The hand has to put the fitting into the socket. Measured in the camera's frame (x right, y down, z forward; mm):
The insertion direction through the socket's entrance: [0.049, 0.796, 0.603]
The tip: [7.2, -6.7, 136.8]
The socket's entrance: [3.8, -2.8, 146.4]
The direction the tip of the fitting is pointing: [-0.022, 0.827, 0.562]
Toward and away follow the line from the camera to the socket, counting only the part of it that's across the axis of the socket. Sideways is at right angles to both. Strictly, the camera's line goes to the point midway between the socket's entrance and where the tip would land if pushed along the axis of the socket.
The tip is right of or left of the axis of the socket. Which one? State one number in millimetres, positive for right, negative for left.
4
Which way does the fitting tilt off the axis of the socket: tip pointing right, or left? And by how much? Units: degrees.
Left, 4°
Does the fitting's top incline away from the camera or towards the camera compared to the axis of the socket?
Away
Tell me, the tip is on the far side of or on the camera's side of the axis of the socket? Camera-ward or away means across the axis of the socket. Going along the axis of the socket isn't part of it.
Camera's side
